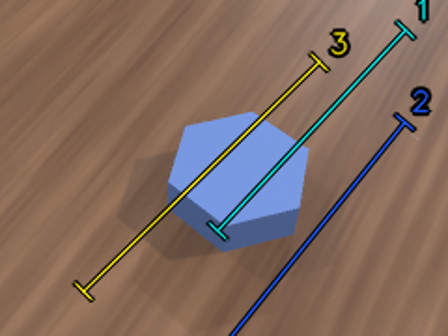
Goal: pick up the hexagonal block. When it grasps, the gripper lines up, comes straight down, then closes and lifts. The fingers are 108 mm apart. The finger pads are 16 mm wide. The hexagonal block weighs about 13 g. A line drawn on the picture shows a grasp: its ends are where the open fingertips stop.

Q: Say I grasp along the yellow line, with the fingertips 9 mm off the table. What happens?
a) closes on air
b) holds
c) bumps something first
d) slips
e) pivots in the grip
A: b
